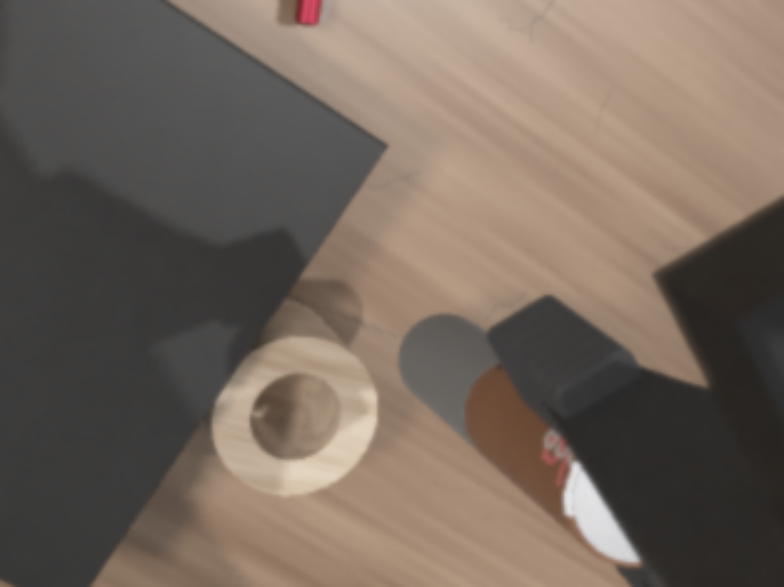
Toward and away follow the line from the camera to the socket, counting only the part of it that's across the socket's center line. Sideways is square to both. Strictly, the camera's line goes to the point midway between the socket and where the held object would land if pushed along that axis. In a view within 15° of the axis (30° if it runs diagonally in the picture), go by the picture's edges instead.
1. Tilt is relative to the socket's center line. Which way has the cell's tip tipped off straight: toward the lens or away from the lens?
Away from the lens, by 10°.
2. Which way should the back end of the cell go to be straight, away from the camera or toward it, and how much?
Away from the camera, 10 degrees.
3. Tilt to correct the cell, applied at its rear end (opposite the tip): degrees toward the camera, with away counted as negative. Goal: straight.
-10°
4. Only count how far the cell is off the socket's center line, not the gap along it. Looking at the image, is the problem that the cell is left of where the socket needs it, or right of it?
It's right of it.
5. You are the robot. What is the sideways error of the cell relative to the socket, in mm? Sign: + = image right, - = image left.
+23 mm
